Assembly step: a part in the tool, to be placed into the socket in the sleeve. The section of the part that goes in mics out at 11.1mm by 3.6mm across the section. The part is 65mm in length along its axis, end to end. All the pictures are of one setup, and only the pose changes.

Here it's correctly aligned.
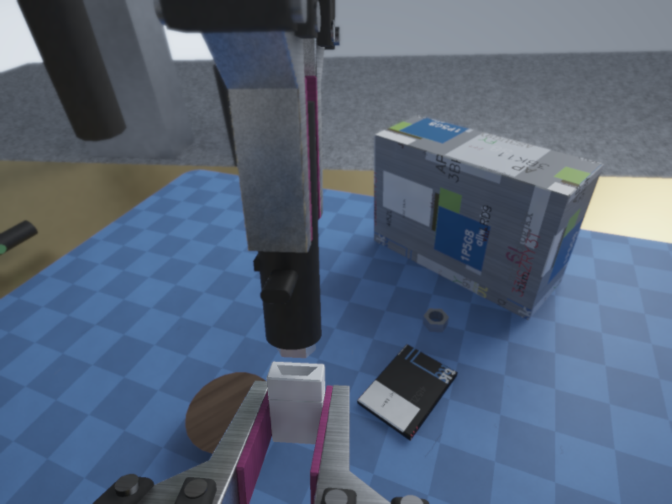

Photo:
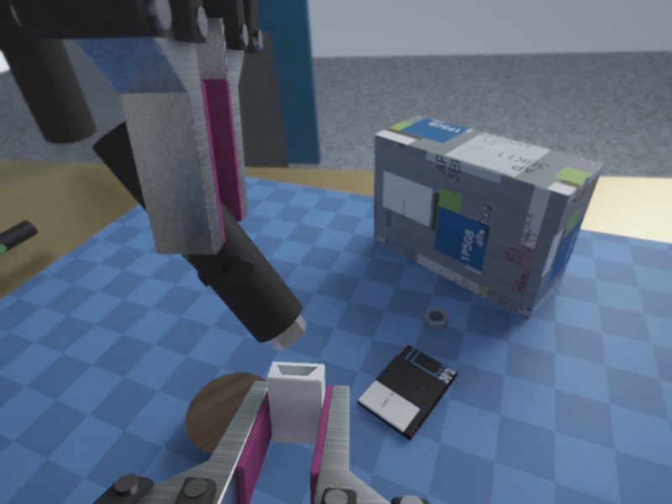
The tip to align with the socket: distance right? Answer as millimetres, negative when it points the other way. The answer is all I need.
0.2
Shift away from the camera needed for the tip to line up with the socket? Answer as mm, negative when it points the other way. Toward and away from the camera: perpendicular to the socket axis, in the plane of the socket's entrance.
-0.1
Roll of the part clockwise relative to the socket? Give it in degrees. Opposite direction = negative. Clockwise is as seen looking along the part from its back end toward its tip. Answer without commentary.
-32
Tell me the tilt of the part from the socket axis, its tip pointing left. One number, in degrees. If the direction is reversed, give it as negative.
-32
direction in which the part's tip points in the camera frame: [0.55, 0.77, 0.32]
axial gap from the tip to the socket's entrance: 10.5 mm

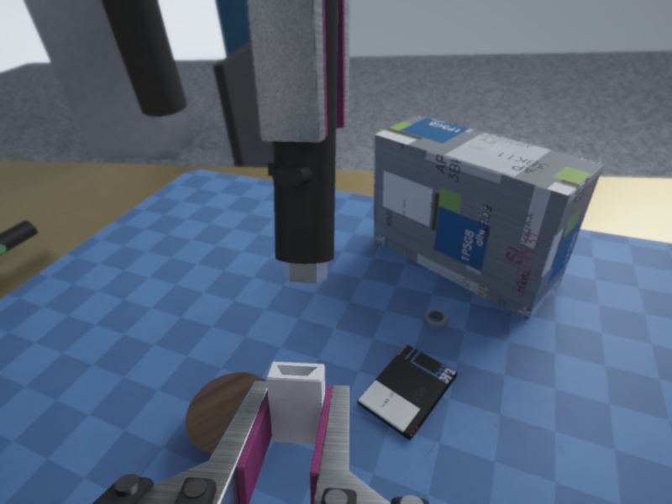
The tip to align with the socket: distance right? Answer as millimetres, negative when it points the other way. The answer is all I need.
-3.6
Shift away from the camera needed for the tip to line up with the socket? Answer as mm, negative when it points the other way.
-0.7
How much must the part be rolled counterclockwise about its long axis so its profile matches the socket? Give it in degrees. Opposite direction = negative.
3
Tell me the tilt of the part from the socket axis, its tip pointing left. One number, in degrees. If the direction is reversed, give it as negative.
3
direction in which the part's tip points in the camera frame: [-0.02, 0.97, 0.22]
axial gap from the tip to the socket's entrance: 27.5 mm

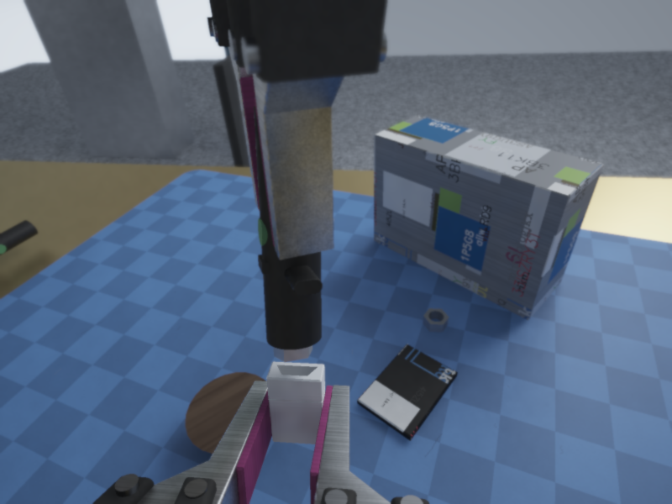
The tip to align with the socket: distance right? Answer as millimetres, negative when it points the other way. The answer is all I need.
0.0
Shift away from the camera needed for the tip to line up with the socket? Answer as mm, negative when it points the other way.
0.0
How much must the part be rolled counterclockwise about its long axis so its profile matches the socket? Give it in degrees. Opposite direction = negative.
-24
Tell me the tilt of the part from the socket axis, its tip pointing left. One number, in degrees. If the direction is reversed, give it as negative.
2
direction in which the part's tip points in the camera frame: [0.00, 0.95, 0.31]
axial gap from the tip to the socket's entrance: 4.7 mm

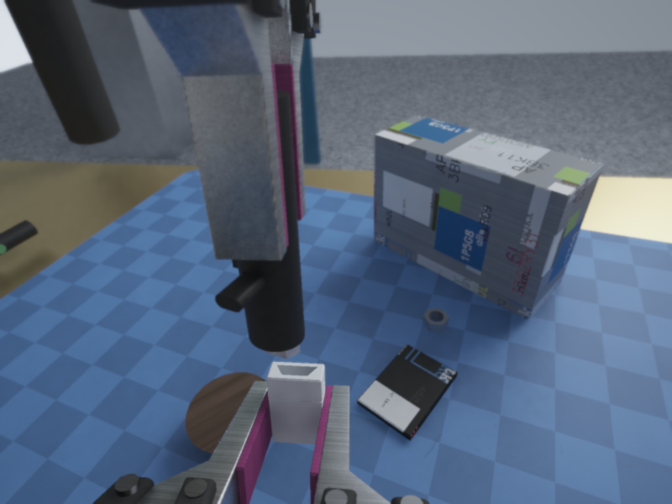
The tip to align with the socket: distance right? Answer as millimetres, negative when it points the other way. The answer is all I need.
4.3
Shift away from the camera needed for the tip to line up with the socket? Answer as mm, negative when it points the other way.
1.6
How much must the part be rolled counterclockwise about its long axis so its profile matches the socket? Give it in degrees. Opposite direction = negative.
19
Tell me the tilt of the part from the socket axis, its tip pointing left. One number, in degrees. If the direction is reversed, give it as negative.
-1
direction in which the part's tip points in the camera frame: [0.01, 0.87, 0.50]
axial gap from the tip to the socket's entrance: 8.2 mm

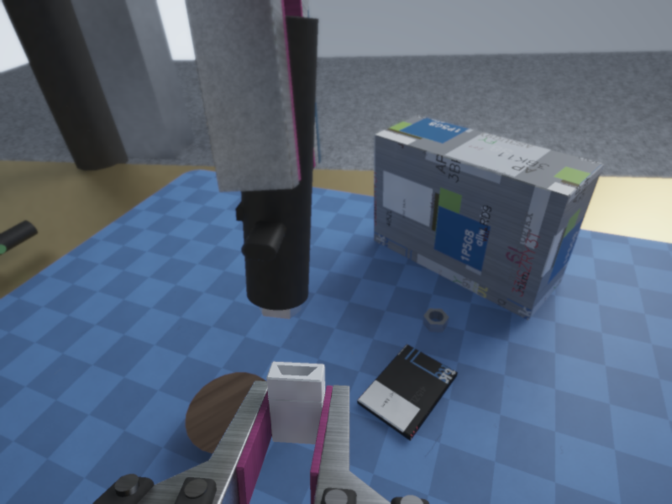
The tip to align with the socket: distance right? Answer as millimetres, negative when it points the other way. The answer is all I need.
3.7
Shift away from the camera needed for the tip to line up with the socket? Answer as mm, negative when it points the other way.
3.6
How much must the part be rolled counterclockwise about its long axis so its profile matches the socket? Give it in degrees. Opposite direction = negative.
0
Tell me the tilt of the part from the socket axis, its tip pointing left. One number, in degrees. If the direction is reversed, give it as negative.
3
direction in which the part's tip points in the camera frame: [-0.06, 0.86, 0.50]
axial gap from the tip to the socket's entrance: 21.1 mm
